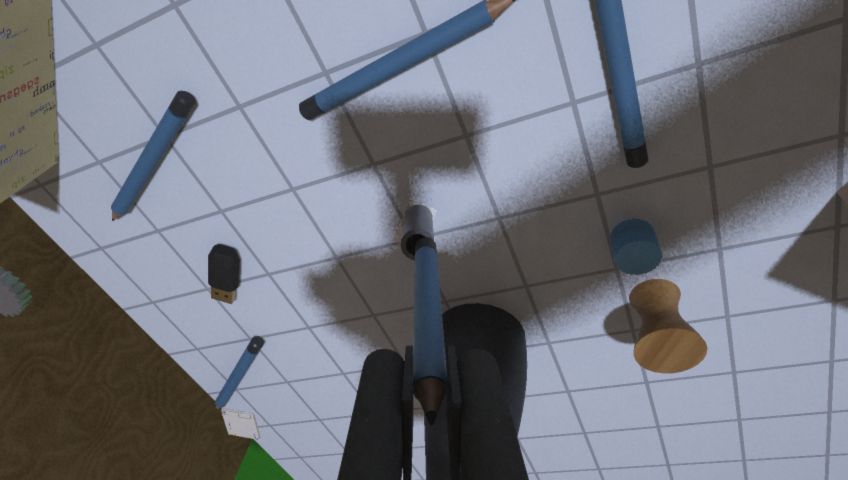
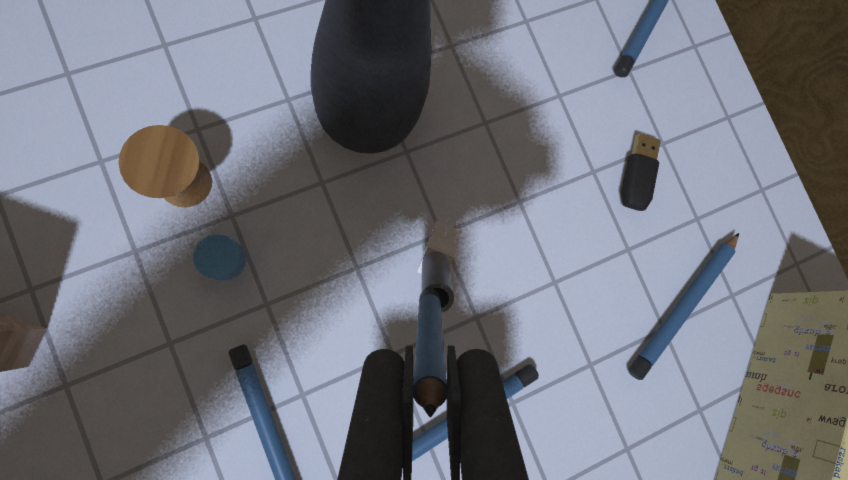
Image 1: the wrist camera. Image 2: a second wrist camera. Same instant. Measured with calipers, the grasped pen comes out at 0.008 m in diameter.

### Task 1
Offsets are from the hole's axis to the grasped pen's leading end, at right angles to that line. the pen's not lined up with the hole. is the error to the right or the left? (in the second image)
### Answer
to the left

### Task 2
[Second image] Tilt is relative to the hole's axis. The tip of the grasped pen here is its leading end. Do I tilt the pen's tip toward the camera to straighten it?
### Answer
Yes.
